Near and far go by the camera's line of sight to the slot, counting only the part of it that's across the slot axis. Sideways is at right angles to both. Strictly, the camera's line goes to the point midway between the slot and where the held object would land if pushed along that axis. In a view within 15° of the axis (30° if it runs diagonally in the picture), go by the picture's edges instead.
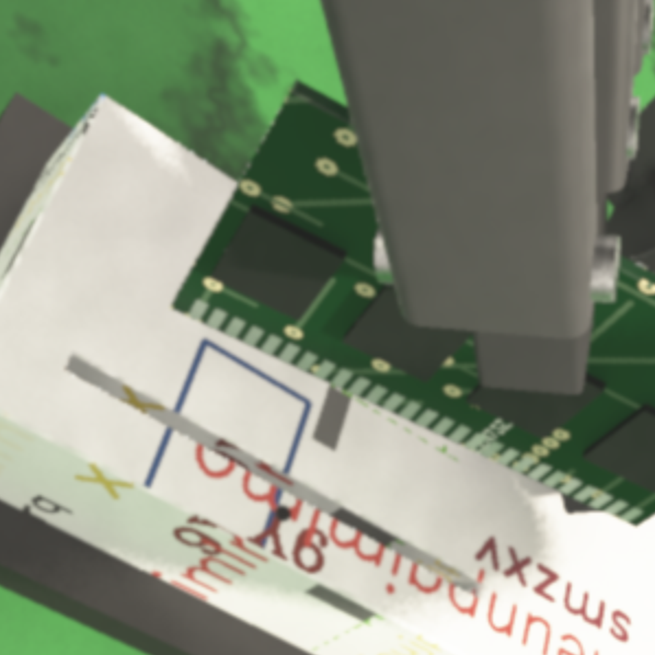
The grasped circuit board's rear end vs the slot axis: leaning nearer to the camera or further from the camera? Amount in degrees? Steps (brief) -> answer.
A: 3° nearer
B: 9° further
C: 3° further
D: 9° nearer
If it were straight, the grasped circuit board would be seen about 43° from end-on
It's seen about 34° from end-on
Its rear end leans 43 - 34 = 9° nearer to the camera, so its leading end points further from the camera
Final answer: D
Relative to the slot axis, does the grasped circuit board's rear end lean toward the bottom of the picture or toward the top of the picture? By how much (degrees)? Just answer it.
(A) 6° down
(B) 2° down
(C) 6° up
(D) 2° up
C
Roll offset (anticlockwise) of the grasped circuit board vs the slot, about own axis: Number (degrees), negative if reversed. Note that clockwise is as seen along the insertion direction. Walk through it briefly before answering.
Across its leading end, its midline runs from (179,306) to (630,519)
Matched to the slot, that would run from (179,306) to (630,519)
So it's rolled about 0°
Final answer: 0
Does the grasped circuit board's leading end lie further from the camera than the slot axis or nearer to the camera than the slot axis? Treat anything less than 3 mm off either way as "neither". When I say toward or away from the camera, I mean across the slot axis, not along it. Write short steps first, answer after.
Leading end at (418,419), slot at (291,484)
Gap along the axis ≈ 22.2 mm
Pushed straight in, it lands at (311,490)
Its miss has a component of 12.8 px further from the camera
Scale that way ≈ 6.75 px/mm
Offset = 12.8 / 6.75 = 1.9 mm
Final answer: neither
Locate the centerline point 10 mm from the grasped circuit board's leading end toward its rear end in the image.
(456,381)
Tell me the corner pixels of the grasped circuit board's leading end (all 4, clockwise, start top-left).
(181,300), (632,513), (629,525), (176,312)
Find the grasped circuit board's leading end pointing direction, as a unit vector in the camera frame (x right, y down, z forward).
[-0.48, 0.36, 0.80]
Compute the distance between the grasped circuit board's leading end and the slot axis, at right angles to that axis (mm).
2.7 mm
